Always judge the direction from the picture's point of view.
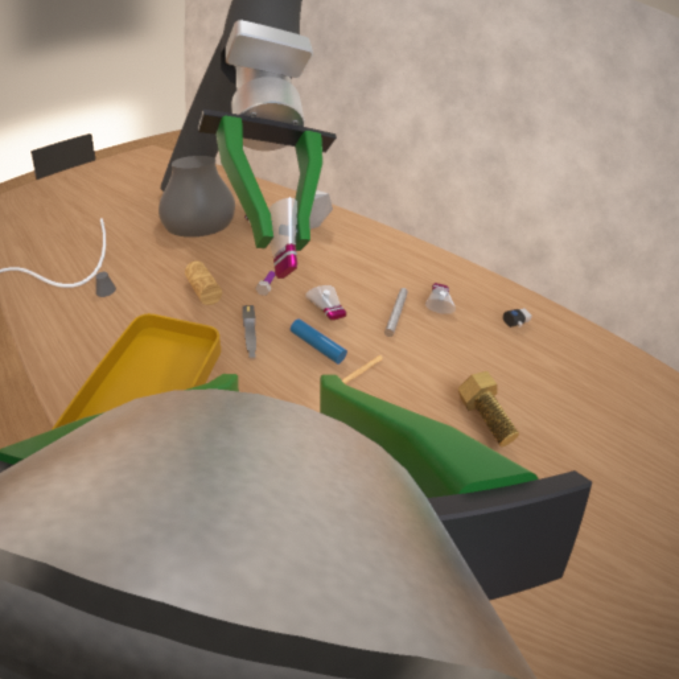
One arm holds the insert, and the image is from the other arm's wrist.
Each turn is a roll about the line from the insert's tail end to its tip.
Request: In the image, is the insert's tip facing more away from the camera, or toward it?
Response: toward

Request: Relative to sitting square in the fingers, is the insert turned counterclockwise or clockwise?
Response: clockwise
